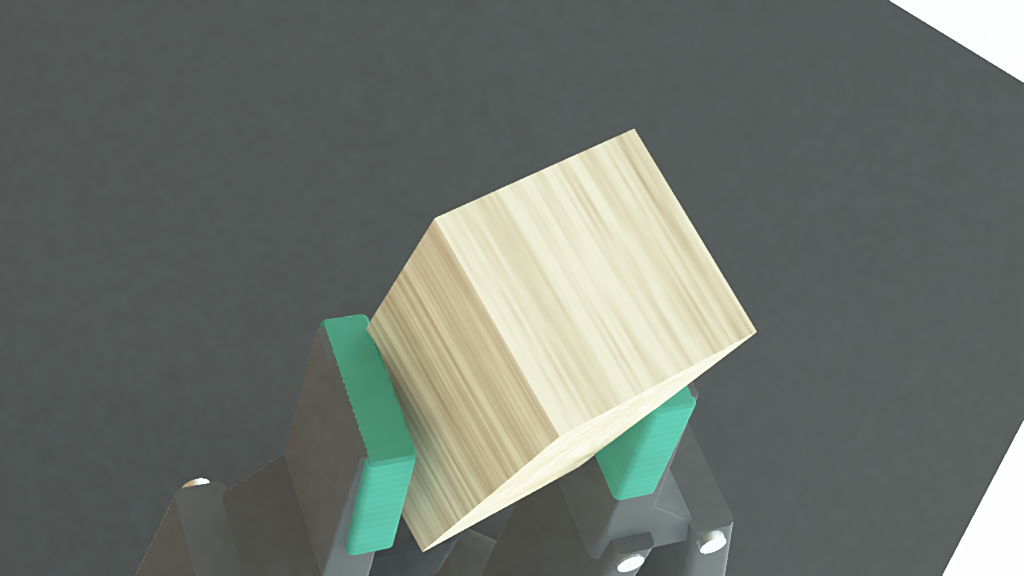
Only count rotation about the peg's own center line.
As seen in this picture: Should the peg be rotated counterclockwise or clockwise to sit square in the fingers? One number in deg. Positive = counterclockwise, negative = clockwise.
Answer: -16

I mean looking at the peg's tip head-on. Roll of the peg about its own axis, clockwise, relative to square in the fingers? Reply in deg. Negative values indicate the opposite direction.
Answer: -16
